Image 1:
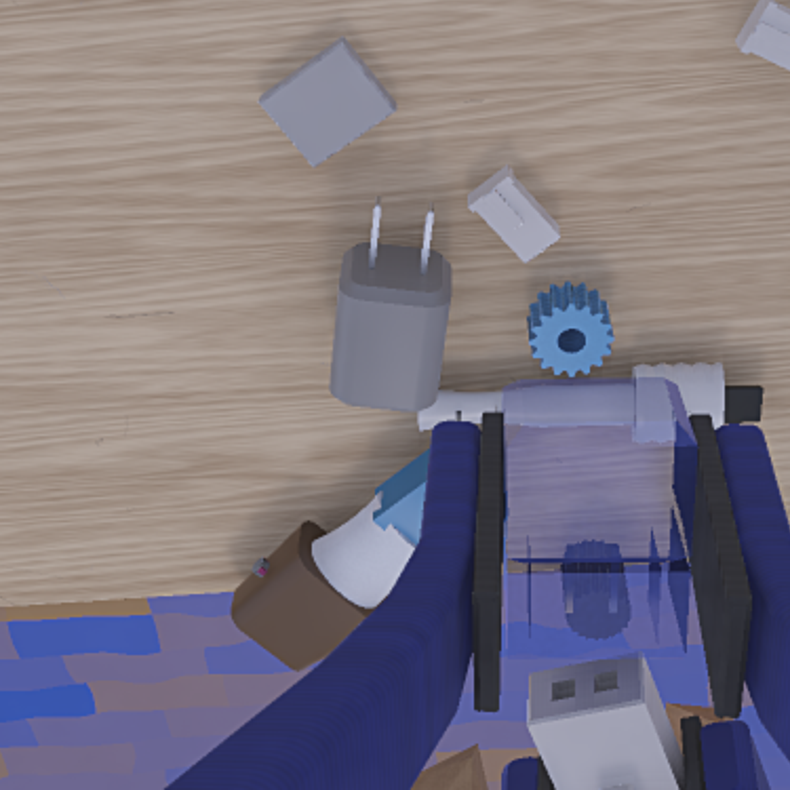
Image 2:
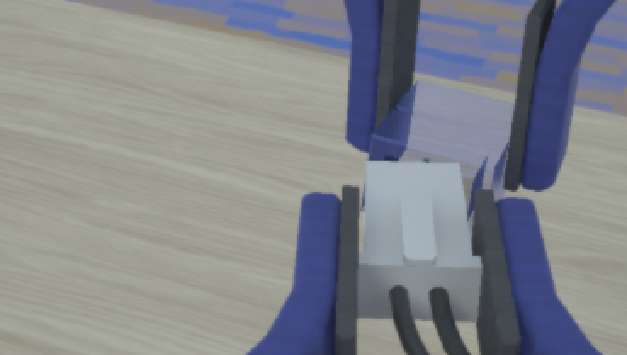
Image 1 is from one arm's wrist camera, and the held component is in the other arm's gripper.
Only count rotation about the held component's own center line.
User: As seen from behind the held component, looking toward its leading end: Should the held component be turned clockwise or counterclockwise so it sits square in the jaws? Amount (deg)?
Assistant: 0.0 degrees
